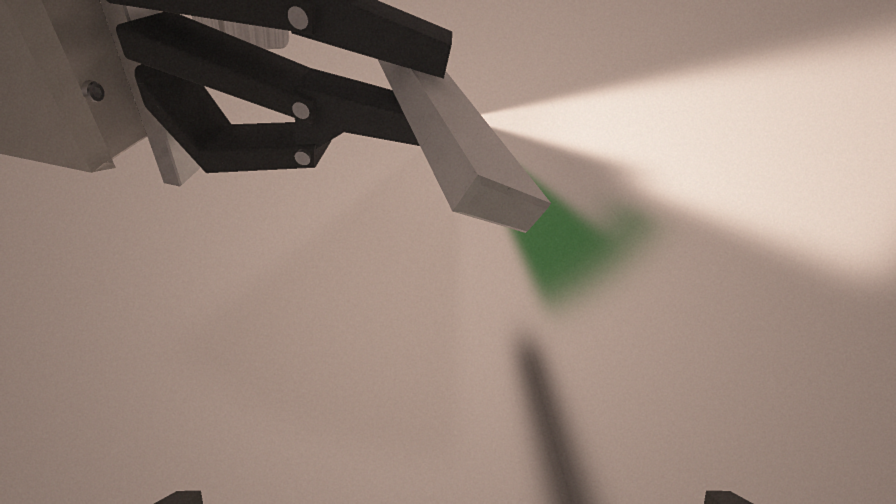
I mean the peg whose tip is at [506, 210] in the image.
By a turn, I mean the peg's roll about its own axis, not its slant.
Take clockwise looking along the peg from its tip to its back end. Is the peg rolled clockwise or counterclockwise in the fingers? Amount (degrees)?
clockwise, 17 degrees
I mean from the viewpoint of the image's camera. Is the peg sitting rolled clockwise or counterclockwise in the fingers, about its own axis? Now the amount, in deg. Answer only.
clockwise, 17 degrees
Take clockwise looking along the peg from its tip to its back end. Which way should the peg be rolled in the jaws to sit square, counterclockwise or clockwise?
counterclockwise
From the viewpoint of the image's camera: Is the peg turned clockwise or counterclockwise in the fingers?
clockwise
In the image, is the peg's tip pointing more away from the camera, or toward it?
toward
